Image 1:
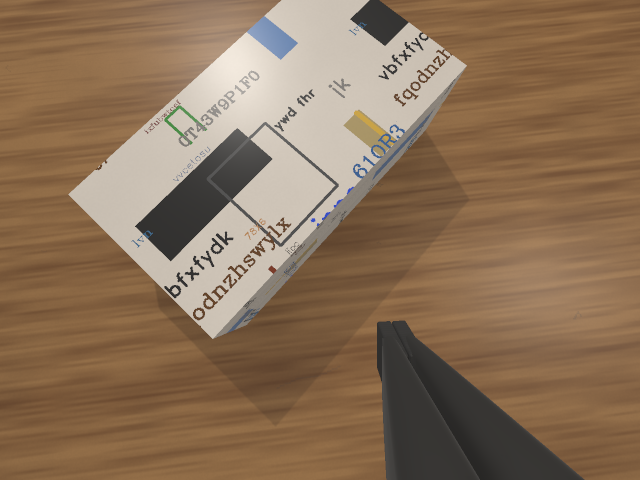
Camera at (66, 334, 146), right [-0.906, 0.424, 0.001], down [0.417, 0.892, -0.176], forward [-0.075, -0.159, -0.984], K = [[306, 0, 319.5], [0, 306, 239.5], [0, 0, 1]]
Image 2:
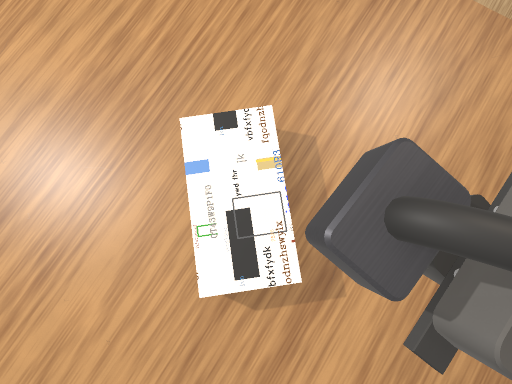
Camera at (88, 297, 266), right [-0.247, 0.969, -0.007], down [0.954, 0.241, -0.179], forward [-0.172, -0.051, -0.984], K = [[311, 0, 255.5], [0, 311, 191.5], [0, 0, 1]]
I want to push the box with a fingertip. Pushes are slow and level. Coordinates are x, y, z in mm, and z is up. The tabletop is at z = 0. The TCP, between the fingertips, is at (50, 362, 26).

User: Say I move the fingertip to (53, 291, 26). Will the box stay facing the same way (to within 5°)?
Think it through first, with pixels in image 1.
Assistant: The push goes from (390, 344) to (304, 186).
In image 1, it goes mostly up.
The center of mass is at (283, 155).
The push's line passes through the center of mass.
Pushing up, through the center of mass, slides it with almost no turn.
Answer: Yes
